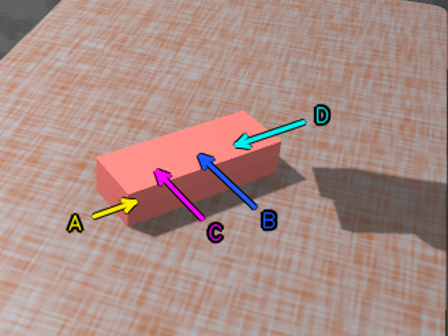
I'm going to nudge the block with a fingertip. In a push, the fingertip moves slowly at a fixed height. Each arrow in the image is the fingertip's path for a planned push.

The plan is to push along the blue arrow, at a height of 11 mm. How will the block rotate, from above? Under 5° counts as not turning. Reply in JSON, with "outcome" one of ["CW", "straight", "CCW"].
{"outcome": "CCW"}
